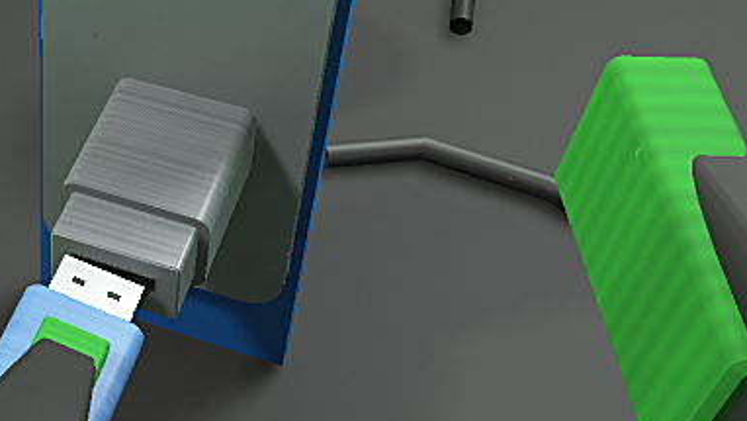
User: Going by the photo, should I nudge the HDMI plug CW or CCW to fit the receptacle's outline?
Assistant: Nudge it 8° CCW.
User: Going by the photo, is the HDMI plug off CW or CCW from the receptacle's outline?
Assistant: It's off 8° CW.
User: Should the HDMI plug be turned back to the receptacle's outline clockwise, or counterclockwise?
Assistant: counterclockwise
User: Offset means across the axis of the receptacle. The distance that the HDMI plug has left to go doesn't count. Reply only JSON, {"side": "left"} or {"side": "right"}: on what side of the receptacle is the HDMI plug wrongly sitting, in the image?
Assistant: {"side": "left"}
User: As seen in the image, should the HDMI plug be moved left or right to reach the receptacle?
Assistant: Right
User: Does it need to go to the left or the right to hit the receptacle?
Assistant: right
